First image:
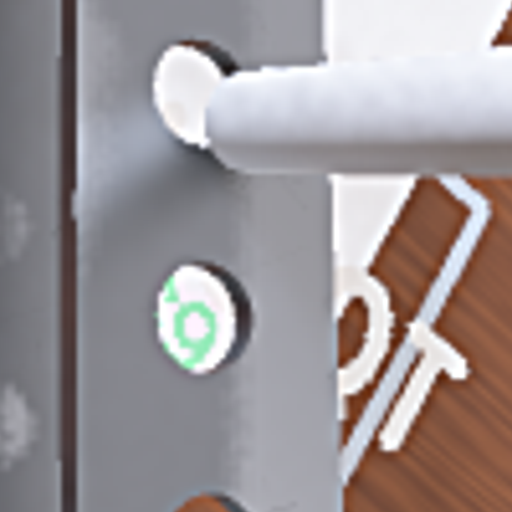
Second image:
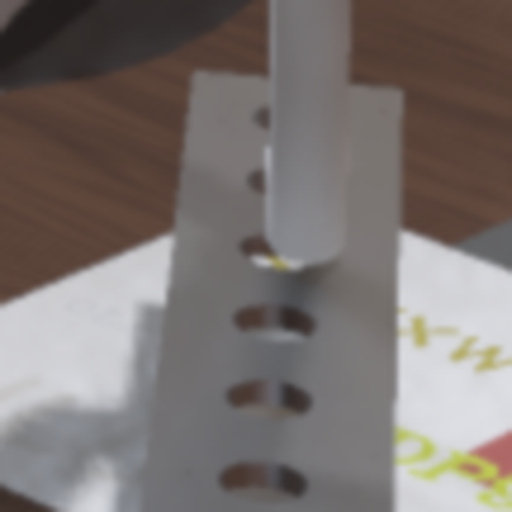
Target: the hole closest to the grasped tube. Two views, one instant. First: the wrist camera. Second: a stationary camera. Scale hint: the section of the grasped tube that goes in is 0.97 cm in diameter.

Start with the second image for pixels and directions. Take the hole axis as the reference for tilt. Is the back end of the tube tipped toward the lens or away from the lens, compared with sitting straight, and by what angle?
Toward the lens, 9.9°
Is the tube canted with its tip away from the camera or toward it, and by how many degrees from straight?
Tip away from the camera, 9.9°
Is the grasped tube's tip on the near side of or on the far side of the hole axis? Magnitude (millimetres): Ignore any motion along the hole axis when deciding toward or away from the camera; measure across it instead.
3.1 mm to the near side
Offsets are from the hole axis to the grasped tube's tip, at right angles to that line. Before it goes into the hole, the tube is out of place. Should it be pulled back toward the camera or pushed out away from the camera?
Pushed out
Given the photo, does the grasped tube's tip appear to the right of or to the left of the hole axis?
Right
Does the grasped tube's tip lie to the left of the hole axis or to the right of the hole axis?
Right
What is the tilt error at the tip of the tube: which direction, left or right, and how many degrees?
Right, 3.8°
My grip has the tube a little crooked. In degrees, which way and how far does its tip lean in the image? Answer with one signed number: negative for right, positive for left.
-3.8°
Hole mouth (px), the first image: (201, 92)
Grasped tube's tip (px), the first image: (244, 122)
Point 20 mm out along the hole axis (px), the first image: (322, 47)
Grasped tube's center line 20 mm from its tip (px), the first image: (357, 118)
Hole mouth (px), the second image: (280, 250)
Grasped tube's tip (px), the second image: (306, 245)
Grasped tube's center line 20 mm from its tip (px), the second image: (308, 108)
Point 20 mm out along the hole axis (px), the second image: (293, 103)
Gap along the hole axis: 2.4 mm
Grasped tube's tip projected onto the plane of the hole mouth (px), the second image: (305, 262)
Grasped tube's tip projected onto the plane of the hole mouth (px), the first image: (230, 126)
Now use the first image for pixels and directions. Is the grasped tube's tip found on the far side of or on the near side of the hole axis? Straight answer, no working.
Far side
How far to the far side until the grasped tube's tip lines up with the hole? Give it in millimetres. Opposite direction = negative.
-1.9
